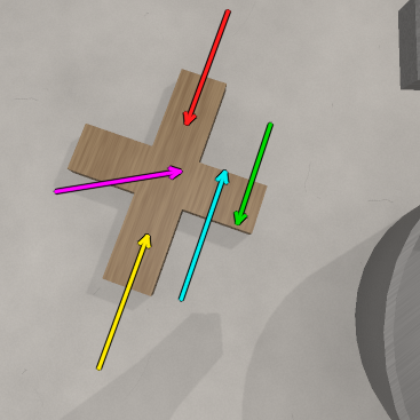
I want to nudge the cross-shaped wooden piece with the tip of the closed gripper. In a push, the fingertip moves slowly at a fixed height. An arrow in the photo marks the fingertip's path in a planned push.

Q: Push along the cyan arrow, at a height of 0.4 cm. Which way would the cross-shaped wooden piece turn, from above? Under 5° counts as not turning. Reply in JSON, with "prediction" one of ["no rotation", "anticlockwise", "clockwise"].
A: {"prediction": "anticlockwise"}

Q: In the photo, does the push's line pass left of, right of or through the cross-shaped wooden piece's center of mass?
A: Right of it

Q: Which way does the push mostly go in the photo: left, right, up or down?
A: up

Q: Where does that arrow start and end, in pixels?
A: From (181, 299) to (224, 172)
